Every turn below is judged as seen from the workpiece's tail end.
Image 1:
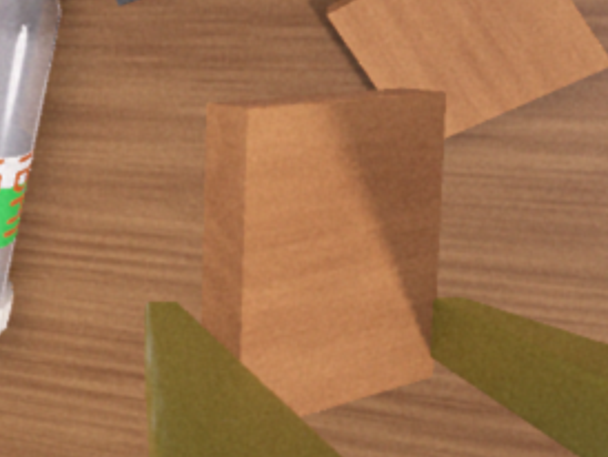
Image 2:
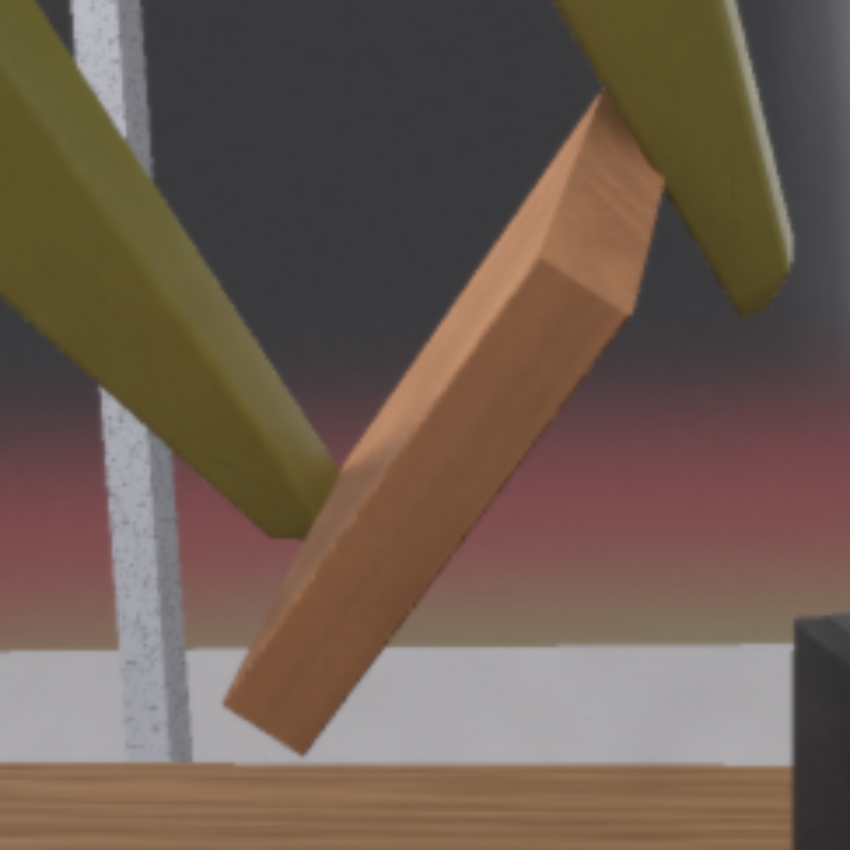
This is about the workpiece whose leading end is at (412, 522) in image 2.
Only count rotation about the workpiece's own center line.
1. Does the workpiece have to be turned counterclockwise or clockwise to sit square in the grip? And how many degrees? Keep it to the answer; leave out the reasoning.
counterclockwise, 25.7°

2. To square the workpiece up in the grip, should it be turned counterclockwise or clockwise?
counterclockwise
